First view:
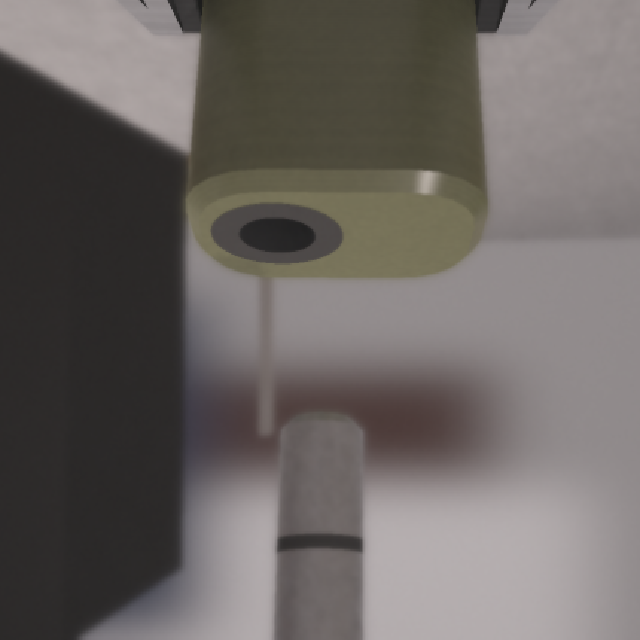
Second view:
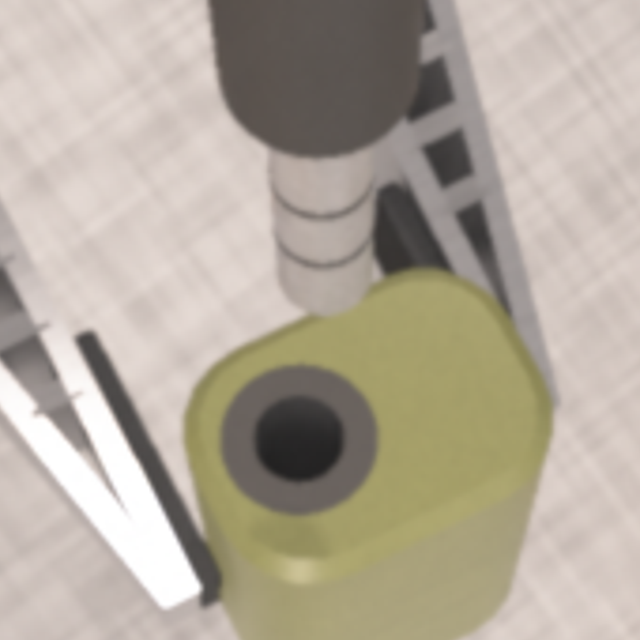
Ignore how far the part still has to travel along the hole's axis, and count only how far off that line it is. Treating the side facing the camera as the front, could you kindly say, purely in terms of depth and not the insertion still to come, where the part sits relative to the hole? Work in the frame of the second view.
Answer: Behind it

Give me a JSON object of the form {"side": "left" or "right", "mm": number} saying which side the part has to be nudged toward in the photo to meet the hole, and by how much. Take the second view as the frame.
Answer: {"side": "left", "mm": 2.4}

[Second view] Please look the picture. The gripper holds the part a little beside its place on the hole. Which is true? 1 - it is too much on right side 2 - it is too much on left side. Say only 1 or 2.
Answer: 1

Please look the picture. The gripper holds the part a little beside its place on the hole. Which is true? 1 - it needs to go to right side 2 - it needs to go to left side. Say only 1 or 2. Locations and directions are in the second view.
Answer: 2
